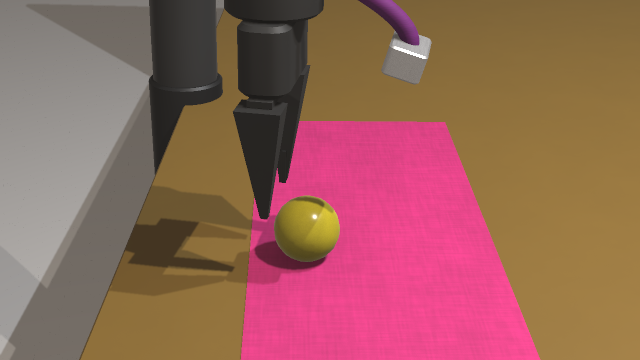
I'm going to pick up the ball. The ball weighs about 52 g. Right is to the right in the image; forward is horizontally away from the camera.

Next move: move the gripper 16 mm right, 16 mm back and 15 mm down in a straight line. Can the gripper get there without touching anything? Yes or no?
No
